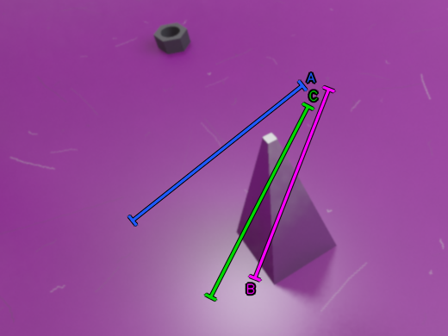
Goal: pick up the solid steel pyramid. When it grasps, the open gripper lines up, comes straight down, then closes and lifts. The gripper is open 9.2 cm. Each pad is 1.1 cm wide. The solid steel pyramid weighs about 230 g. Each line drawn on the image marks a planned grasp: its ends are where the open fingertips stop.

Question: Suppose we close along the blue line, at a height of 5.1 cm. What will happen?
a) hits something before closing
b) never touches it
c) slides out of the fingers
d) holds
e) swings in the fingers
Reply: b
